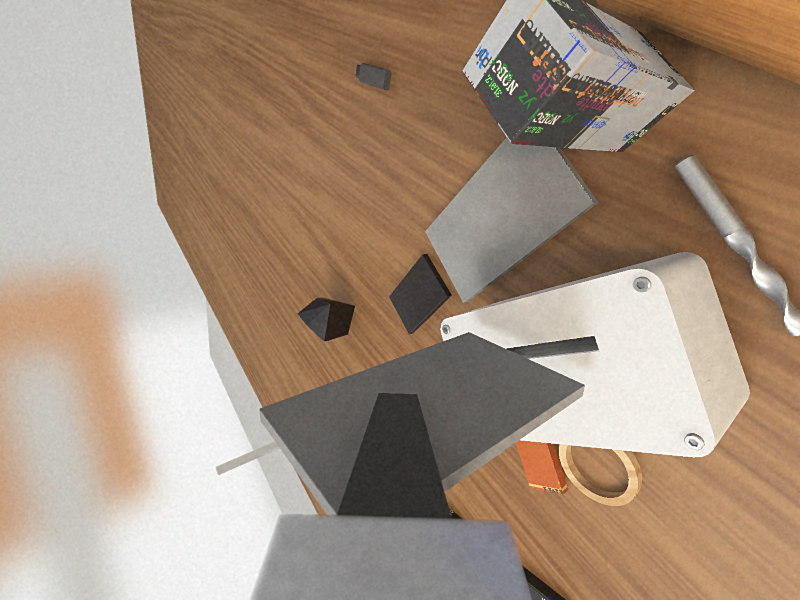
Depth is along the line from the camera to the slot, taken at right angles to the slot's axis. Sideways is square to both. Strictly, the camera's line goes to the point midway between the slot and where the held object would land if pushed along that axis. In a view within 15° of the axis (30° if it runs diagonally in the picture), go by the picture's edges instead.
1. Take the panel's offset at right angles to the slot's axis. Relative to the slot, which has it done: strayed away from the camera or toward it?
away
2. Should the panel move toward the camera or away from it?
toward
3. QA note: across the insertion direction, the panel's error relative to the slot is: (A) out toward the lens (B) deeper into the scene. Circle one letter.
B
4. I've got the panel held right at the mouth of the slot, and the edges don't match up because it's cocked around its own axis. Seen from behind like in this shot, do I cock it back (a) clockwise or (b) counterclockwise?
b
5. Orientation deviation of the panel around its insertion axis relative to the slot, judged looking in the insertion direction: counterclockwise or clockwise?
clockwise
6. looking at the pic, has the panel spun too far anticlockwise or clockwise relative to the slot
clockwise
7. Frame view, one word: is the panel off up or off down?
down
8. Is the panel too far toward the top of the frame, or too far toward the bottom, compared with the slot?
Too far toward the bottom
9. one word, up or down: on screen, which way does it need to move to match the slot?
up
